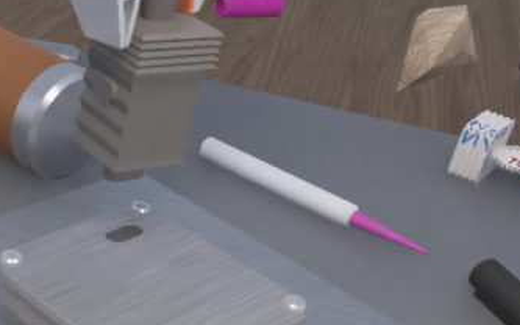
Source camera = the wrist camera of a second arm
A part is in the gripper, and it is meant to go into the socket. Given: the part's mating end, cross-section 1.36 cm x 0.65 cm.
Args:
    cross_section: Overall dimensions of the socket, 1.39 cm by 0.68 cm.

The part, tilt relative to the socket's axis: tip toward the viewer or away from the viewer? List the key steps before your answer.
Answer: If it were straight, the part would be seen about 63° from end-on
It's seen about 65° from end-on
Its rear end leans 65 - 63 = 2° away from the viewer, so its tip points toward the viewer
Answer: toward
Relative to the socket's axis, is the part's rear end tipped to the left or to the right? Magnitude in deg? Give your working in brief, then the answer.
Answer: Tip at (122, 175)
30 mm back along its center line: (143, 76)
If it were straight, that would be at (138, 77)
The difference has a component of 4.5 px to the right
At about 3.68 px/mm, that's 4.5 / 3.68 = 1.2 mm
Its rear end leans asin(1.2 / 30) = 2° that way, so its tip points to the left
Answer: right, 2 deg
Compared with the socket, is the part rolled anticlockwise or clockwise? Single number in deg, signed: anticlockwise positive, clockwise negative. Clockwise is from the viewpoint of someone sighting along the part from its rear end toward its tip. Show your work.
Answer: Across its tip, its midline runs from (104, 178) to (140, 173)
Matched to the socket, that would run from (107, 180) to (137, 171)
So it's rolled about 10° clockwise
Answer: -10
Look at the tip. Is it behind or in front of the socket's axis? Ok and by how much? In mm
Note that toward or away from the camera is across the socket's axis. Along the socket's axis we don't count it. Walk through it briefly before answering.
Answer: Tip at (122, 175), socket at (124, 233)
Gap along the axis ≈ 25.4 mm
Pushed straight in, it lands at (111, 249)
Its miss has a component of 18.1 px toward the viewer
Scale that way ≈ 1.68 px/mm
Offset = 18.1 / 1.68 = 10.8 mm
Answer: in front, 10.8 mm
